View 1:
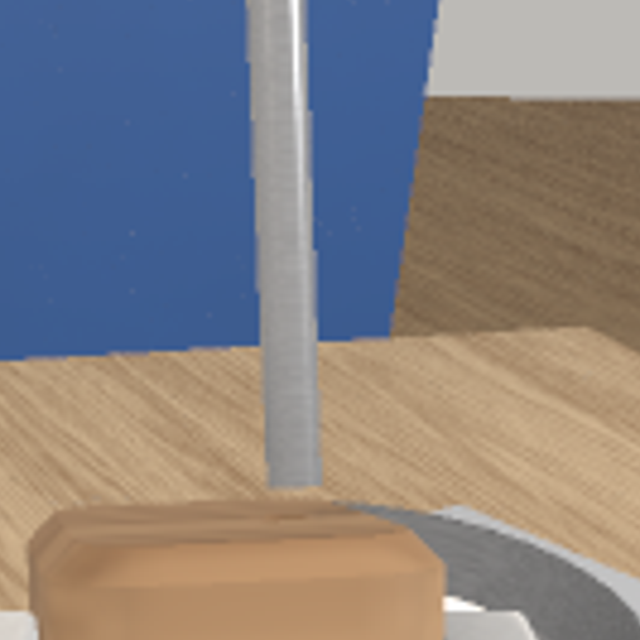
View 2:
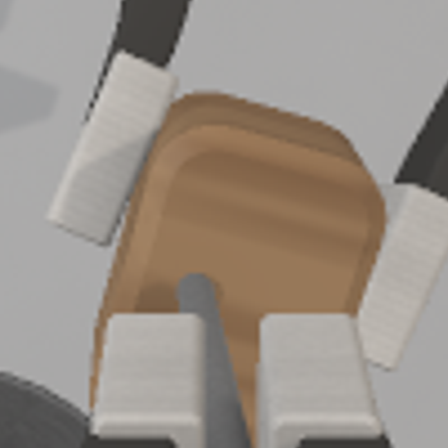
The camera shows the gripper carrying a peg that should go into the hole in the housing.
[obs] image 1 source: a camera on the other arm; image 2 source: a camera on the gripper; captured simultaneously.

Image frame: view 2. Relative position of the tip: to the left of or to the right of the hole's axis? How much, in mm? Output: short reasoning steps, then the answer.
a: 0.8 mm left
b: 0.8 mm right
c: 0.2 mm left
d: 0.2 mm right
Tip at [195, 290], hole at [202, 293]
Gap along the axis ≈ 2.5 mm
Pushed straight in, it lands at [194, 284]
Its miss has a component of 6.6 px to the left
Scale that way ≈ 8.67 px/mm
Offset = 6.6 / 8.67 = 0.8 mm
Answer: a
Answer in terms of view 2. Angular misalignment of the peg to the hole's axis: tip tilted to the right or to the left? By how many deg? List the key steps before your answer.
Tip at [195, 290]
30 mm back along its center line: [213, 377]
If it were straight, that would be at [205, 378]
The difference has a component of 7.7 px to the right
At about 10.36 px/mm, that's 7.7 / 10.36 = 0.7 mm
Its rear end leans asin(0.7 / 30) = 1° that way, so its tip points to the left
Answer: left, 1°
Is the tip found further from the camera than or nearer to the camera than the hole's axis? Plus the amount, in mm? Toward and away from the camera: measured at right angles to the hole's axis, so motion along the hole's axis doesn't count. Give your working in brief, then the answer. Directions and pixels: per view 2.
View 2: tip at [195, 290], hole at [202, 293]
View 1: tip at [294, 485], hole at [278, 518]
Let g be the gap along the axis, d the offset away from view 2's camera, and s the offset to the right in view 2
s ≈ -0.8 mm
In view 2 it looks -0.4 mm out along the axis: 0.28 g + 0.96 d + 0.01 s = -0.4
In view 1 it looks 2.4 mm out along the axis: 1.0 g + 0.07 d - 0.05 s = 2.4
Solving: g = 2.4 mm, d = -1.1 mm
Answer: nearer, 1.1 mm
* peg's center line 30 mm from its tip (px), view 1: [278, 62]
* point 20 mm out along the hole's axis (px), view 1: [272, 245]
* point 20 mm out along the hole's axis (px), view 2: [209, 348]
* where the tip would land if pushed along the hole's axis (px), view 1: [295, 518]
